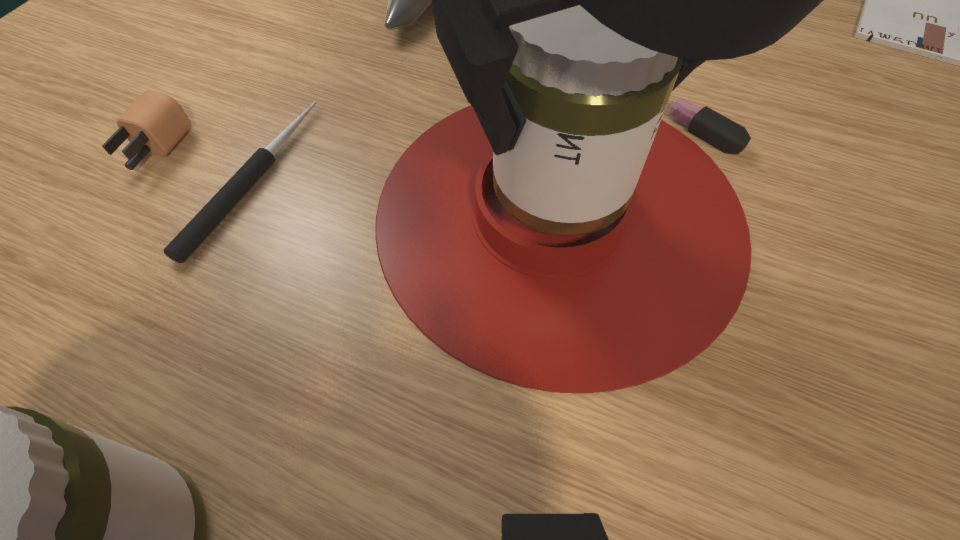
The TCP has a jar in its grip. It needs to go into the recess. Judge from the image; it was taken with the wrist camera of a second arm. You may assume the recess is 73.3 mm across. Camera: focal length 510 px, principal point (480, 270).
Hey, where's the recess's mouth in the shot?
(555, 186)

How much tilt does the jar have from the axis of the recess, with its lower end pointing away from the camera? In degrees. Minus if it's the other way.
0.0

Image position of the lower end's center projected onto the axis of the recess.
(557, 172)

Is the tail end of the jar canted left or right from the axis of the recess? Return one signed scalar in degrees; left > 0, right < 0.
0.0

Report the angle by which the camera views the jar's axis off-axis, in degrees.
42.2°

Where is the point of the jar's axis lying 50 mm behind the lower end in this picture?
(578, 96)

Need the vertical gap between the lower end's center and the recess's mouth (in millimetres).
9.9 mm

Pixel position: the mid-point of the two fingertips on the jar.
(575, 99)

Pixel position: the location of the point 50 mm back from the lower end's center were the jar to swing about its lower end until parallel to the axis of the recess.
(578, 96)

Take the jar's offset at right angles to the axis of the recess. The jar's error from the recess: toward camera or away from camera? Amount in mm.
Toward camera, 5.2 mm.

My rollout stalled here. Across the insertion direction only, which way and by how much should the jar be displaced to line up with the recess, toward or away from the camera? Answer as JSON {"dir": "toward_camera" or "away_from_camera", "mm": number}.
{"dir": "away_from_camera", "mm": 5.2}

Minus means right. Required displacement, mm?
2.8 mm

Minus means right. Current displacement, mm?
-2.8 mm

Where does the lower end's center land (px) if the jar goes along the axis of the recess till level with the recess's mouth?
(559, 195)
